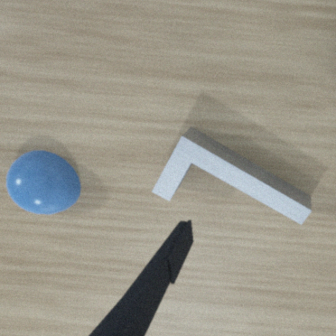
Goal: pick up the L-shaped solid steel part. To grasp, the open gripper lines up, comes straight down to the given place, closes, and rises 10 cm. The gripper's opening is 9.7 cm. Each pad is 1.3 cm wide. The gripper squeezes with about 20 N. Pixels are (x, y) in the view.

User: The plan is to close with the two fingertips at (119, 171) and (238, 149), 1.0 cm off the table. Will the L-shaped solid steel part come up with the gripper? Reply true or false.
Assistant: false
